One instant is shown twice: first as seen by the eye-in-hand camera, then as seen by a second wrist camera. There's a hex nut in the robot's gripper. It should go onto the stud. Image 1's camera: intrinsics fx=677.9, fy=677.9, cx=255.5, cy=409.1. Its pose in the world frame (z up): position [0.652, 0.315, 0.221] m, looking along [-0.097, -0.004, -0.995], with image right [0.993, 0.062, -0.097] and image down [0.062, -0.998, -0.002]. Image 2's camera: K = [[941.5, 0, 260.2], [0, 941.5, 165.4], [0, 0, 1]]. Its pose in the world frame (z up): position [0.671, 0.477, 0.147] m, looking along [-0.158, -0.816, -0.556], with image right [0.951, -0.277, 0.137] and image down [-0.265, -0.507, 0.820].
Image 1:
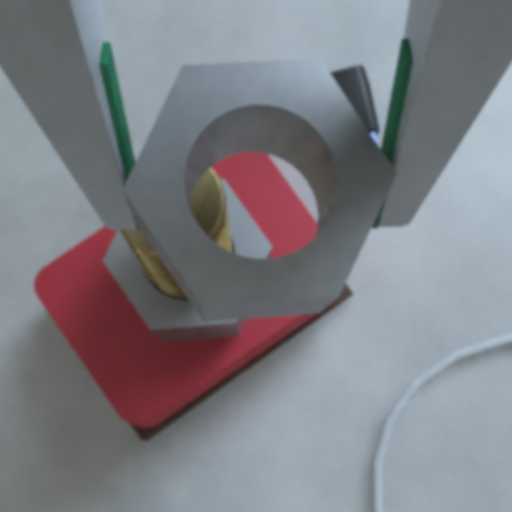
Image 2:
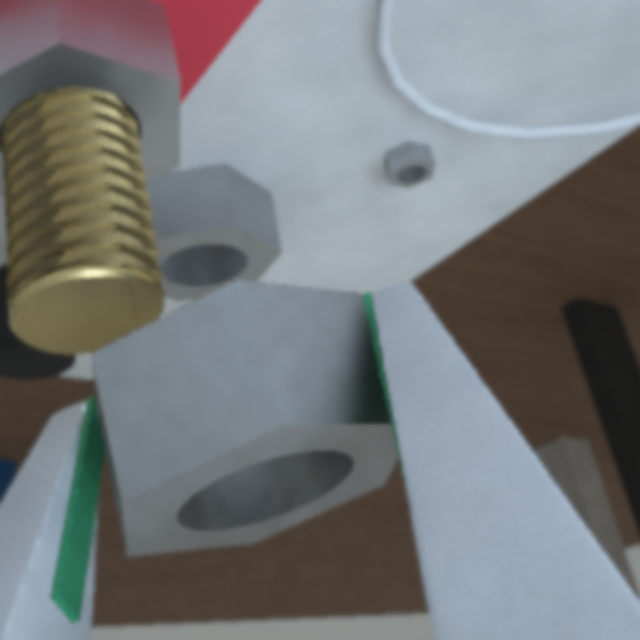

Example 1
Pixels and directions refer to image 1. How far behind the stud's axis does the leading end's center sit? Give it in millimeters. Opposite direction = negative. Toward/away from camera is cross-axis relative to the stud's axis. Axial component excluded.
-10.5
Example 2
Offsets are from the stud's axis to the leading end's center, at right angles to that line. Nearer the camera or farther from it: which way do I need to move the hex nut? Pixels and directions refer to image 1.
Farther from it.
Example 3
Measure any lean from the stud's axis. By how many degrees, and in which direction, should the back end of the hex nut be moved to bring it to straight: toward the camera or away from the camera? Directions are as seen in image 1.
5°, away from the camera
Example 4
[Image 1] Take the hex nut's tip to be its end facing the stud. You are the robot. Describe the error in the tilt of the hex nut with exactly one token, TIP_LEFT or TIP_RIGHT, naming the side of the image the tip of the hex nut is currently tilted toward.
TIP_LEFT
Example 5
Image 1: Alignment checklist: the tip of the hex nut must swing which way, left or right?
right
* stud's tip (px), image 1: [168, 201]
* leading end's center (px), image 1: [253, 217]
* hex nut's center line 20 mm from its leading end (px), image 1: [261, 182]
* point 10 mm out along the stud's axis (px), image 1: [161, 182]
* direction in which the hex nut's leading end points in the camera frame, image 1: [-0.07, -0.01, 1.00]
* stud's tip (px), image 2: [88, 317]
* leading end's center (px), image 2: [226, 357]
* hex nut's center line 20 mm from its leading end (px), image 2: [265, 489]
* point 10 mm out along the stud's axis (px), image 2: [94, 376]
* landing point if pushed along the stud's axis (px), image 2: [213, 296]
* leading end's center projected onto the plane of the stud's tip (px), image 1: [254, 234]
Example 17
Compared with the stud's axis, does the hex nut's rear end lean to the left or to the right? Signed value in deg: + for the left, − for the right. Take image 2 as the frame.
-5
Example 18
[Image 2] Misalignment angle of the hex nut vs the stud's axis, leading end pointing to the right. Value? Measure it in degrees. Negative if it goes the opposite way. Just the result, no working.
-5
